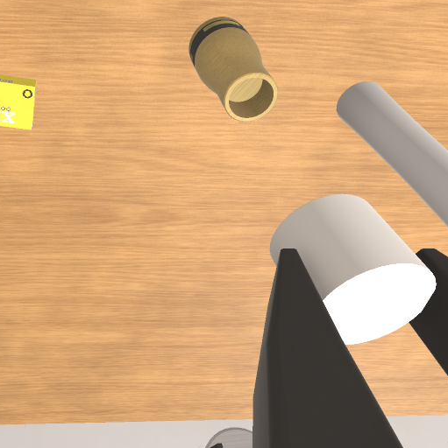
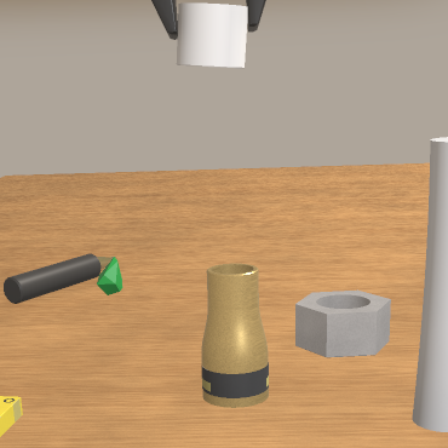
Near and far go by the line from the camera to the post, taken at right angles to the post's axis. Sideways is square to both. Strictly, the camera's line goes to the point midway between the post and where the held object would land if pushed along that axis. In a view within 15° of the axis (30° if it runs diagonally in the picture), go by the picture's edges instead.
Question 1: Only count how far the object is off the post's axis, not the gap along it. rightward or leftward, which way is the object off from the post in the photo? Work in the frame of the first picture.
leftward
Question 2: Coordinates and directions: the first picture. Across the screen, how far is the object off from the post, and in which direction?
3.2 mm to the left
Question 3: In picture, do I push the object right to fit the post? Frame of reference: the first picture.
Yes
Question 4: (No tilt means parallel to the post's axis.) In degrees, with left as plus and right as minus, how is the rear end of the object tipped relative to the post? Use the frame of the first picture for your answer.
-4°
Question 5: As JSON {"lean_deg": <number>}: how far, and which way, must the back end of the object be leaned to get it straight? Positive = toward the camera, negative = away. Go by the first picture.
{"lean_deg": 3}
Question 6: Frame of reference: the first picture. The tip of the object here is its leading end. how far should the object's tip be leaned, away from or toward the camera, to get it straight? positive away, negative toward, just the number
+3°
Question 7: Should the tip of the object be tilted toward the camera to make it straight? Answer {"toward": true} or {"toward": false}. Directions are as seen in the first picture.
{"toward": false}
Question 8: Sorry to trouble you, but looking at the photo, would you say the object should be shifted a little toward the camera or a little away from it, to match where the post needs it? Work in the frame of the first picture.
away
